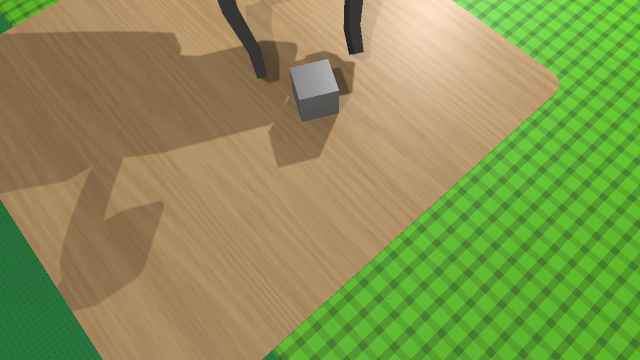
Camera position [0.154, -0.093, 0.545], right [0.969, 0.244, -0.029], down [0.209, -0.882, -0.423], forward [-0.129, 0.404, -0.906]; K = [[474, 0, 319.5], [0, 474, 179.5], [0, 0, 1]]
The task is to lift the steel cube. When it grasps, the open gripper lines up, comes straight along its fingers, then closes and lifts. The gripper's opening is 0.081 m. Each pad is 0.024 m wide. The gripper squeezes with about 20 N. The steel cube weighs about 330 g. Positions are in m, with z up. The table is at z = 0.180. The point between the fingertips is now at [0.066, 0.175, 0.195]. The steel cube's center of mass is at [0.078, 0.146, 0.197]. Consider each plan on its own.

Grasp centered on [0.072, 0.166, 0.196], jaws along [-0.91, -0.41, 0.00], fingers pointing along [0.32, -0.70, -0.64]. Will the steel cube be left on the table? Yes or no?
No

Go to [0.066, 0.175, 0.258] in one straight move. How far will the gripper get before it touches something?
All the way

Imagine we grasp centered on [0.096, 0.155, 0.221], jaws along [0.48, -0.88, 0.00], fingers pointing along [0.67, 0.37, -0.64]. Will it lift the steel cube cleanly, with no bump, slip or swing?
Yes

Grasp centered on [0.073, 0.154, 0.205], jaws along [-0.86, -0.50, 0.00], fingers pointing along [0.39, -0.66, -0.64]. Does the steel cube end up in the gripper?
Yes

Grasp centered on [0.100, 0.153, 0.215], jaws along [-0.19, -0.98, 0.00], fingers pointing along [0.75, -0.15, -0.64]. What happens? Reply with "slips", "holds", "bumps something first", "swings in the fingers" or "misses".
slips

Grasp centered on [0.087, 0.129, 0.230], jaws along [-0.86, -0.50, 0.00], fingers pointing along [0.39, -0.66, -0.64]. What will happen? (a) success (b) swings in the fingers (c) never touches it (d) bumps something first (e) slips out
c

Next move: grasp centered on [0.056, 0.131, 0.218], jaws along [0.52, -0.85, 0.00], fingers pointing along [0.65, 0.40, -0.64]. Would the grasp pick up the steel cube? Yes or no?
No

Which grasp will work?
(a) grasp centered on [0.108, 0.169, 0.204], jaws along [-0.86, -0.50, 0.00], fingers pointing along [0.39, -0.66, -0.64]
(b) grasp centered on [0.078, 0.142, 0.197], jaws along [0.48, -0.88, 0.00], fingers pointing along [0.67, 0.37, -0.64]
(b)

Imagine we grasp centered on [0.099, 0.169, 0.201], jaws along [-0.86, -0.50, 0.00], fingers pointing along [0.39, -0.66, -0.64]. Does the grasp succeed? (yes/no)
no

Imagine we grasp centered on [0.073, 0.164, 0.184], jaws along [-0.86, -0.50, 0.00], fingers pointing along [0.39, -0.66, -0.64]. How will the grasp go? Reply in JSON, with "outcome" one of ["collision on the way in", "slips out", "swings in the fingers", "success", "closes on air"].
{"outcome": "collision on the way in"}

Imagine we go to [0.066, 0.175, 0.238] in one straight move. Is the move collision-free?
Yes

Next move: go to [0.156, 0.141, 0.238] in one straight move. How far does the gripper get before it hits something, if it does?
About 0.034 m
